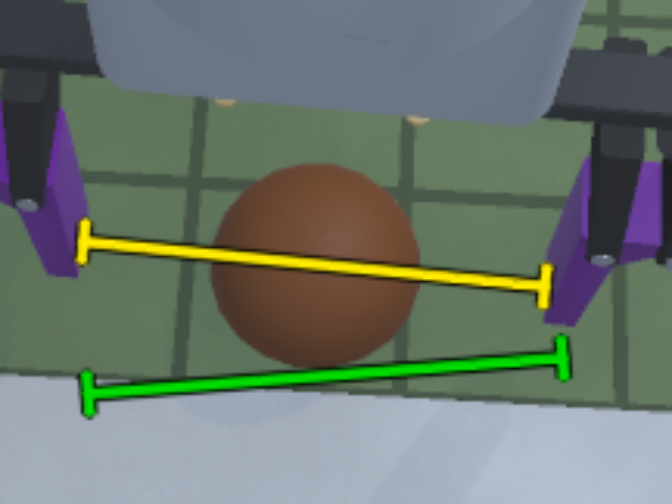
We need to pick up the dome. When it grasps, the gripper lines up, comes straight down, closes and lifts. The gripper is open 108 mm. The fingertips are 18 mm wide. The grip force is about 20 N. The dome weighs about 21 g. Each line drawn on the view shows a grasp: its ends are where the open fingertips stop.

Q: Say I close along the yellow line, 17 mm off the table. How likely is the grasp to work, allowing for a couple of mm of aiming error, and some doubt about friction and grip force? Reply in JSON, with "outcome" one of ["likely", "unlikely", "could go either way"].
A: {"outcome": "unlikely"}
